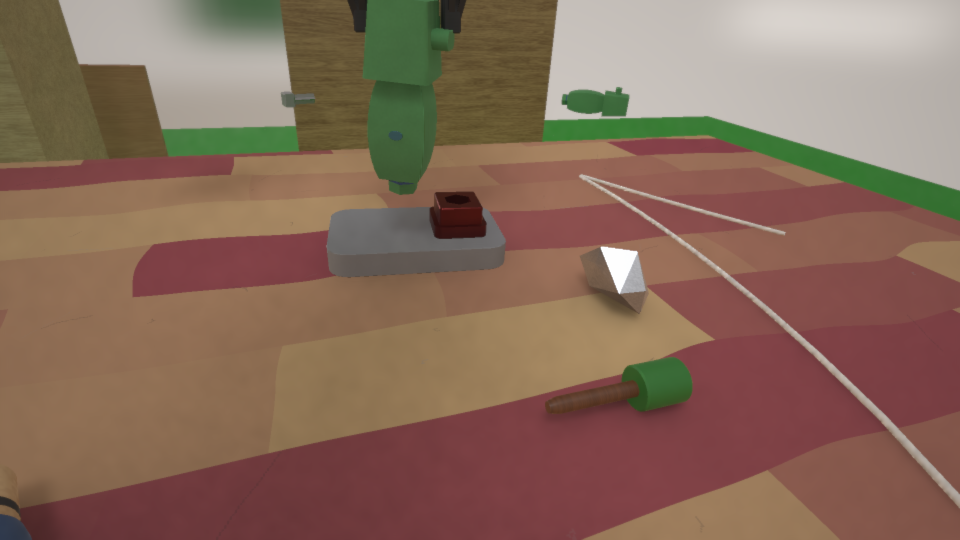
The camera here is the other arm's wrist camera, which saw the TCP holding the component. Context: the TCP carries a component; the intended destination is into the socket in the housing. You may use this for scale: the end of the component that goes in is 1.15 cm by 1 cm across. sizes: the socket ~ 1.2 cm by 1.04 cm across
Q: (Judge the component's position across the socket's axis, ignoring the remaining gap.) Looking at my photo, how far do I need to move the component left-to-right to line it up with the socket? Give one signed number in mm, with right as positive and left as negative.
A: +22.3 mm

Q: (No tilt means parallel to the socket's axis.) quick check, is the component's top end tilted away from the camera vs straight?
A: no

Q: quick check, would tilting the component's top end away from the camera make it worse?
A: no

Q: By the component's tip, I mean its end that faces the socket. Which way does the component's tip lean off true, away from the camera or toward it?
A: Away

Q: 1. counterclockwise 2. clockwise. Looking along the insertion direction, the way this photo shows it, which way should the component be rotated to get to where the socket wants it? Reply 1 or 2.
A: 1

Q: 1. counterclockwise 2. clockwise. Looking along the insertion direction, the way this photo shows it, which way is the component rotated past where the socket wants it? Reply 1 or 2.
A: 2

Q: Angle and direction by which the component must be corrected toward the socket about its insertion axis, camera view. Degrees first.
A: 19° counterclockwise

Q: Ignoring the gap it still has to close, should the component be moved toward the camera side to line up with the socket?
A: No

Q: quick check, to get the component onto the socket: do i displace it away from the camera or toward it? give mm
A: away from the camera, 9.3 mm

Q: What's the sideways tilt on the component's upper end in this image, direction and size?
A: Right, 2°
